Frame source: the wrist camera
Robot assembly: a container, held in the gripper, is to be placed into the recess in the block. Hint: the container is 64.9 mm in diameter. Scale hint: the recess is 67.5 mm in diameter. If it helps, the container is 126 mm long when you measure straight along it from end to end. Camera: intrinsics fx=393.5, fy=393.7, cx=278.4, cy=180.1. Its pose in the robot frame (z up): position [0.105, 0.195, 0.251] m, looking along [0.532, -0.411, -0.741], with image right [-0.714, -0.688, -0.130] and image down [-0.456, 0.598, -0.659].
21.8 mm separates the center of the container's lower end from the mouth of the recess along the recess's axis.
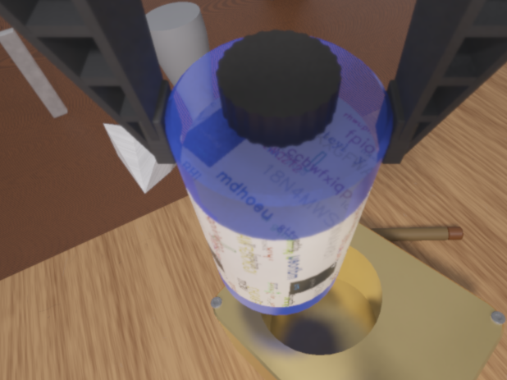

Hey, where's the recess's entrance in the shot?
x=318, y=291
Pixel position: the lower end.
x=278, y=253
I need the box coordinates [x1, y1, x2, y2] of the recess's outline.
[258, 238, 382, 355]
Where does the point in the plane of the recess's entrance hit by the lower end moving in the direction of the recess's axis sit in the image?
x=283, y=273
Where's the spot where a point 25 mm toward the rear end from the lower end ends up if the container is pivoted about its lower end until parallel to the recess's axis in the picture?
x=272, y=225
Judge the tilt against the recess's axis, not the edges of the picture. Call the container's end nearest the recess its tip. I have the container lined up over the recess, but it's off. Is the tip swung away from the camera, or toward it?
Away from the camera.
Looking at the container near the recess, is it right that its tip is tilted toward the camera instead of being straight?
No
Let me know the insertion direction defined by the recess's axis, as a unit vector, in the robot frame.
[0.00, 0.00, -1.00]
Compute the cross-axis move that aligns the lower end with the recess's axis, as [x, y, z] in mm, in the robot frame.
[-22.2, -4.4, 0.0]
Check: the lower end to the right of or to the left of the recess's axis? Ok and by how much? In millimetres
17.2 mm left
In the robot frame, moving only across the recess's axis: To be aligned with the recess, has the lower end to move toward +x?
no
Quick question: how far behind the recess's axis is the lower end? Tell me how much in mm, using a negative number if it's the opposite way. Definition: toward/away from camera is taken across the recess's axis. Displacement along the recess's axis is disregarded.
14.7
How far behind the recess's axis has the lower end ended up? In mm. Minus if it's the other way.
14.7
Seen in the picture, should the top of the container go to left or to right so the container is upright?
left
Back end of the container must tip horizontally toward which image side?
Left
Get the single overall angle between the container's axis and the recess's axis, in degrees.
12
